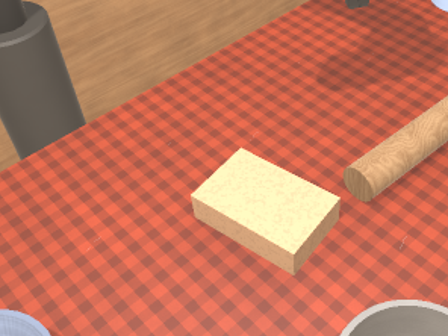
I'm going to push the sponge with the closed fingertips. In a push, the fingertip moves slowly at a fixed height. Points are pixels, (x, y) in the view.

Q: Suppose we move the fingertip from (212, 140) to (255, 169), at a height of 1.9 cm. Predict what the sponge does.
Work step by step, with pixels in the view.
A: In the view, it goes mostly right.
The center of mass is at (265, 207). Projected to the push's height, it's at (265, 202).
The push's line passes above the center of mass.
Pushing right, above the center of mass, turns it clockwise.
Answer: It slides, and turns clockwise by about 15° (seen from above).
